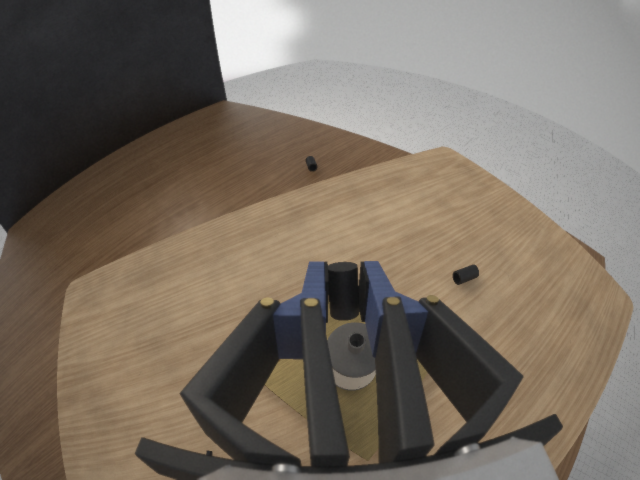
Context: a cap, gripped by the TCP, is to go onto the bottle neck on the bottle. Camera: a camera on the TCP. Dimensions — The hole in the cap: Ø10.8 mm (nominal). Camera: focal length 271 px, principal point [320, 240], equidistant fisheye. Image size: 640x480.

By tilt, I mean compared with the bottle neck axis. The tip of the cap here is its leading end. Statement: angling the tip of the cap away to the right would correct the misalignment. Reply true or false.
false
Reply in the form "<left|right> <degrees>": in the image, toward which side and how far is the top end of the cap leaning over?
left 7
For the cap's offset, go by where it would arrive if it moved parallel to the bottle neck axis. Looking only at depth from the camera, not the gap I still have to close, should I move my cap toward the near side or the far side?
Toward the near side.
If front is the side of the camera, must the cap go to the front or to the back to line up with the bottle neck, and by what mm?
To the front, 2.1 mm.
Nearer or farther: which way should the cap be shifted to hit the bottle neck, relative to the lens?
Nearer
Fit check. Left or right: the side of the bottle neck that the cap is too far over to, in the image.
Left
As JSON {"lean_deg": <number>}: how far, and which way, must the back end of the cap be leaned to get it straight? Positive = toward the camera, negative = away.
{"lean_deg": 33}
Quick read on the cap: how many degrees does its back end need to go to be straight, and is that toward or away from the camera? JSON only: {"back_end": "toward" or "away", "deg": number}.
{"back_end": "toward", "deg": 33}
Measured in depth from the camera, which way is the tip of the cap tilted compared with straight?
Toward the camera
